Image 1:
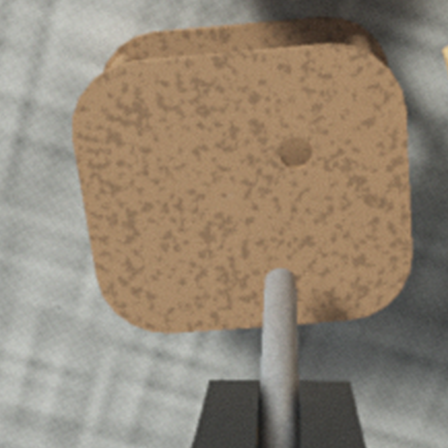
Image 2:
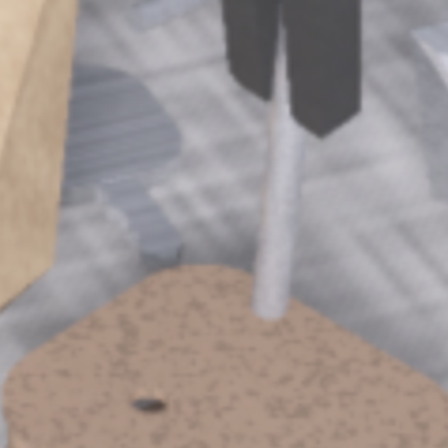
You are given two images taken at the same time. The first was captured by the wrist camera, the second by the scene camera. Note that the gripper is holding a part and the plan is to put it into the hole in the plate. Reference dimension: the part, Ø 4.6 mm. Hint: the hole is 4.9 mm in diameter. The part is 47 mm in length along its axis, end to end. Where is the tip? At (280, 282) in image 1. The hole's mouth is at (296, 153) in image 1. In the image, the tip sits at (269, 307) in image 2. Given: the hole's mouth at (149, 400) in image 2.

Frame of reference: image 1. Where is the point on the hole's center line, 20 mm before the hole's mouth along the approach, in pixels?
(298, 201)
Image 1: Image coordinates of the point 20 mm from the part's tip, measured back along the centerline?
(280, 349)
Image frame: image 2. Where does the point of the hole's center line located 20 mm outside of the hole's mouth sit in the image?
(159, 272)
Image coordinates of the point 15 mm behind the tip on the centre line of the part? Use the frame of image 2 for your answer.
(279, 210)
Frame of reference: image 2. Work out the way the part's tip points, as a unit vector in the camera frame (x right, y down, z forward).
[-0.09, 0.79, 0.61]
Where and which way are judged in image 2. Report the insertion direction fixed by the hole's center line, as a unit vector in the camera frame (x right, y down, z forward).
[-0.09, 0.79, 0.61]
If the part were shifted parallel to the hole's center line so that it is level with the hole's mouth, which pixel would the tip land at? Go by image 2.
(264, 351)
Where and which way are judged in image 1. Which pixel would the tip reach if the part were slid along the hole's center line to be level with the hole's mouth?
(281, 262)
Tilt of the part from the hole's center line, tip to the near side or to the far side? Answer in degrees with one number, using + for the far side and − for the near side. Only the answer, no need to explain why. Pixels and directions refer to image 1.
0
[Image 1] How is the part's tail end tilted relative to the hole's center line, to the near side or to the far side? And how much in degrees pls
0°
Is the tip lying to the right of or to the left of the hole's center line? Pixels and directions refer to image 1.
left
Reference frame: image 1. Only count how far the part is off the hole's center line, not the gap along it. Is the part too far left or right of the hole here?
left
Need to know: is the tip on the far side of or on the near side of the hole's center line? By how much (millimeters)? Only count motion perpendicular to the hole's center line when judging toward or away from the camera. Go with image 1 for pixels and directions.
17.3 mm to the far side
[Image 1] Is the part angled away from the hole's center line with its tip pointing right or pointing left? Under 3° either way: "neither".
neither
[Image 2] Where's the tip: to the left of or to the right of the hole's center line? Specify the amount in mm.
13.4 mm right
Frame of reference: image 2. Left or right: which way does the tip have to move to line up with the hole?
left
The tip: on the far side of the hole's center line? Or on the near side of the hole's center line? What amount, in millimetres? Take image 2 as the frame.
11.2 mm to the far side
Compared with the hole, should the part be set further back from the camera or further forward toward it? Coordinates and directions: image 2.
Further forward
